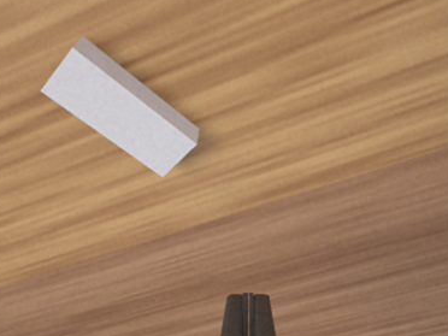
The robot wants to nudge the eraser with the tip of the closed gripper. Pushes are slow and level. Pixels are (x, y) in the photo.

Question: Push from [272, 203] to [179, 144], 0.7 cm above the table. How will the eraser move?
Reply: It slides along with almost no turn.
